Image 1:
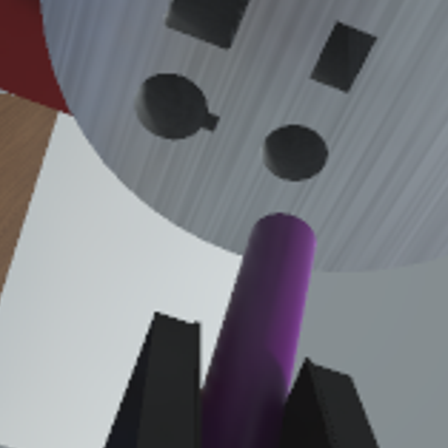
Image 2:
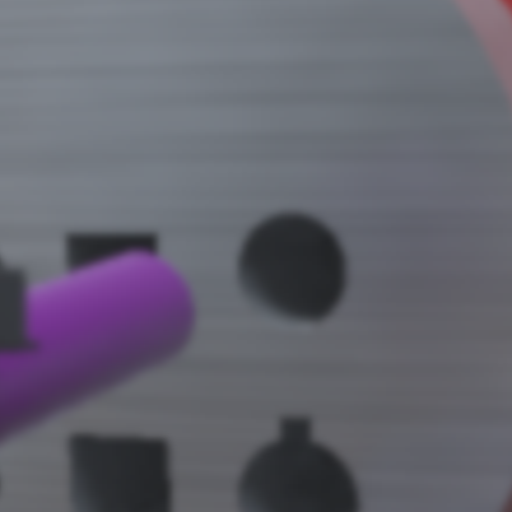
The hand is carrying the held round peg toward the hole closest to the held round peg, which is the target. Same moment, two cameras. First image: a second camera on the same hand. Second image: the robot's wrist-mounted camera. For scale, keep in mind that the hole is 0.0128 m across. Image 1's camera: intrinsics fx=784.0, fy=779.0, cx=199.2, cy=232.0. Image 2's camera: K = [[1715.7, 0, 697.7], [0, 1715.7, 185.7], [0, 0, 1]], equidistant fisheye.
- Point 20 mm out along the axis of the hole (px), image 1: x=287, y=214
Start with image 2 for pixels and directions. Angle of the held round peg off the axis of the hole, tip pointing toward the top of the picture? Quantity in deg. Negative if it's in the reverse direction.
5
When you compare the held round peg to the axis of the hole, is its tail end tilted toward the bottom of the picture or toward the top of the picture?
Down
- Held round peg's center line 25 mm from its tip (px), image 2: x=13, y=365
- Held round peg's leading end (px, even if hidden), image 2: x=146, y=309
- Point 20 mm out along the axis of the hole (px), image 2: x=224, y=285
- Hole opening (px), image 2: x=291, y=270
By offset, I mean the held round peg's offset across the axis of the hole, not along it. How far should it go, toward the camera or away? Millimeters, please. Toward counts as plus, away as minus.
+3 mm
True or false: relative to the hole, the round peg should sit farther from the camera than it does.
False
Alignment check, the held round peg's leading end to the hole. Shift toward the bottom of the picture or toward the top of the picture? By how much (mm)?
Up, 1 mm
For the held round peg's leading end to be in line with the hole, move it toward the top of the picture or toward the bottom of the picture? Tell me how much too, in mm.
Up, 1 mm
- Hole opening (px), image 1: x=294, y=153
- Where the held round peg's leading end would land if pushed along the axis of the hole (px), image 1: x=294, y=137
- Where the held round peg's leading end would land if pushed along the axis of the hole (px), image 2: x=263, y=282
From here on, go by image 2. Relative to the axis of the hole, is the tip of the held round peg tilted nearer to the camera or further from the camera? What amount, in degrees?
Nearer, 3°
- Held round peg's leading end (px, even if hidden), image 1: x=283, y=238
